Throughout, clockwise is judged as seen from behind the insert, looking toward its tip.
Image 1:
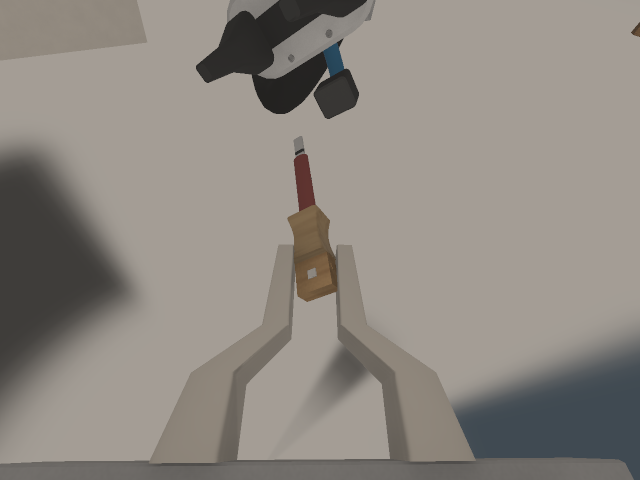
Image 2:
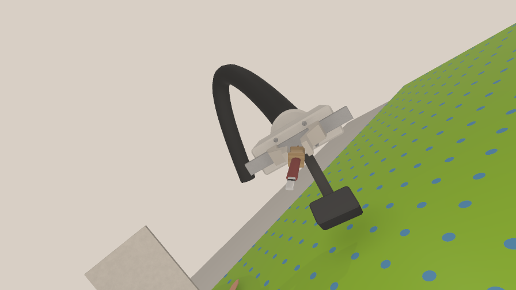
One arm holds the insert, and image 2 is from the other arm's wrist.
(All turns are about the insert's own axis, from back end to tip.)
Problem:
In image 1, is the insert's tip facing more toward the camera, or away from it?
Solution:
Away
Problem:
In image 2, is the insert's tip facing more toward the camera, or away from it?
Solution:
Toward
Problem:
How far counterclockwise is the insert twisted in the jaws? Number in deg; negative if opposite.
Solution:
30
